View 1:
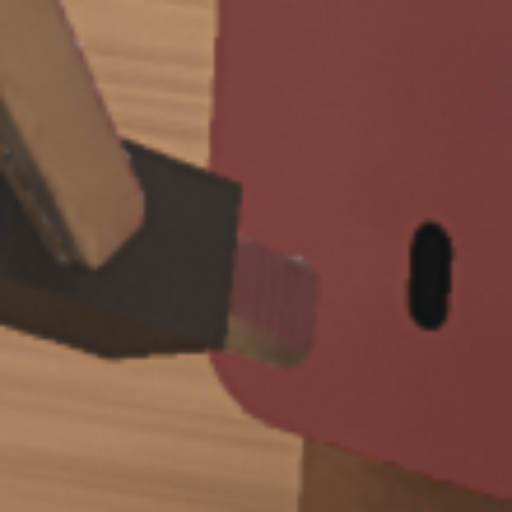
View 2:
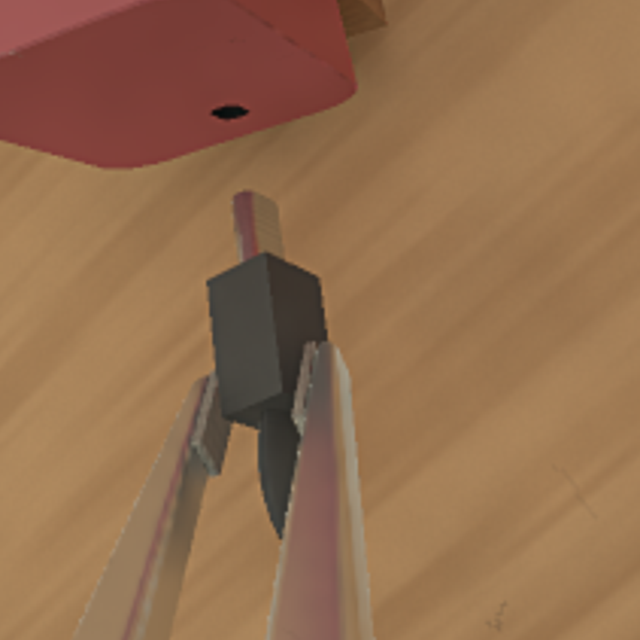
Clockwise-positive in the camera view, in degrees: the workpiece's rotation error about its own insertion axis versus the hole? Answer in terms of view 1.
-17°
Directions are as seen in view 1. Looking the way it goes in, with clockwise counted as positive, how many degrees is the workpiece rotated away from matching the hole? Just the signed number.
-17
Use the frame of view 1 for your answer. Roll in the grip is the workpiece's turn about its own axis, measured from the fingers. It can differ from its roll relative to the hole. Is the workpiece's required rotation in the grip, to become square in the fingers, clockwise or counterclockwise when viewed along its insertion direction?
Clockwise
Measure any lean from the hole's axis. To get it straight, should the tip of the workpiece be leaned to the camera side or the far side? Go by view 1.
Lean it 7° to the camera side.
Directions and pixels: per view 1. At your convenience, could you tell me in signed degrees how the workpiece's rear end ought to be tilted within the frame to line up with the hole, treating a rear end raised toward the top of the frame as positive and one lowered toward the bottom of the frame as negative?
-19°
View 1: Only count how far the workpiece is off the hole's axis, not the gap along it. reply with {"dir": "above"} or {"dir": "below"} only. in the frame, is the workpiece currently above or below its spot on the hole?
{"dir": "below"}
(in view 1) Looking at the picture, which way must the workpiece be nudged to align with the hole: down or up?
Up
